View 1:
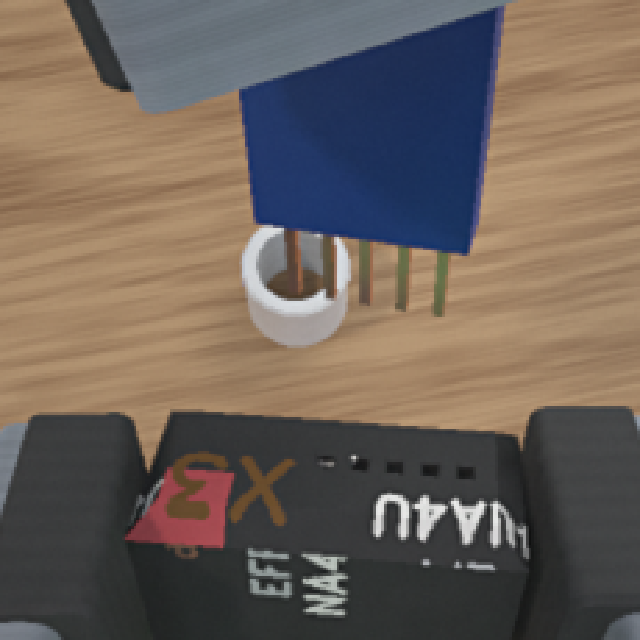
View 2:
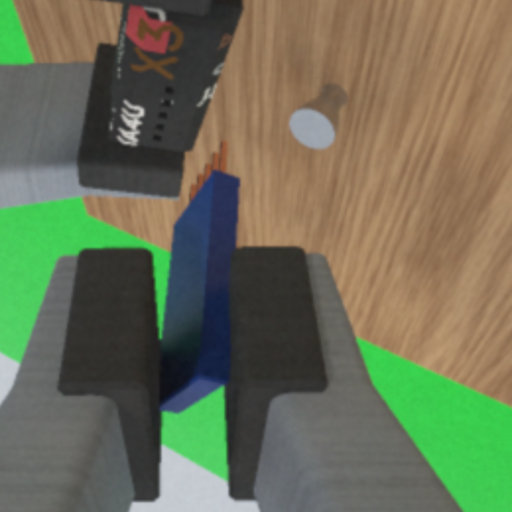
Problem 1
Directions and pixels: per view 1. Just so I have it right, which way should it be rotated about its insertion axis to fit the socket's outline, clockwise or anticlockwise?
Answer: Anticlockwise

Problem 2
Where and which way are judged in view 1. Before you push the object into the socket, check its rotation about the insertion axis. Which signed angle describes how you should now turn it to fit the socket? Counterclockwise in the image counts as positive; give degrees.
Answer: +10°

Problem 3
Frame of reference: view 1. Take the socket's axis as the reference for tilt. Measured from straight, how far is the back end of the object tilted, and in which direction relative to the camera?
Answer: 6°, toward the camera

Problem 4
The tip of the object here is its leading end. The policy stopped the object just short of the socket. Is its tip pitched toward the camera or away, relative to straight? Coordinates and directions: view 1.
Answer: Its tip is pitched away from the camera.

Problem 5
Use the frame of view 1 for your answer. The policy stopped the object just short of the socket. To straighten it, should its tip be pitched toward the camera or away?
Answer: Its tip should be pitched toward the camera.

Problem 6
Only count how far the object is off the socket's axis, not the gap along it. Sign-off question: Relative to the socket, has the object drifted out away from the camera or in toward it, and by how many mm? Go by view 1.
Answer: Out away from the camera, 5.9 mm

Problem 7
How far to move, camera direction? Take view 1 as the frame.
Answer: 5.9 mm toward the camera.

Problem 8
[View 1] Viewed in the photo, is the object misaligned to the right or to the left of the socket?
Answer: Left

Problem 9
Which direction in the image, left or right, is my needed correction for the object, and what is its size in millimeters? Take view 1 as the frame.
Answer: Right, 2.6 mm

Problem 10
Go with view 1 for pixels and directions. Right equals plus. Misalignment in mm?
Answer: -2.6 mm

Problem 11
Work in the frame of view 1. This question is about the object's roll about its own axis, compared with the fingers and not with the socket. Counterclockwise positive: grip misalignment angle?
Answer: -23°

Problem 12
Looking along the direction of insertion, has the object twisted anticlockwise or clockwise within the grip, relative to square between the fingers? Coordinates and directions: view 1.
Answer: clockwise
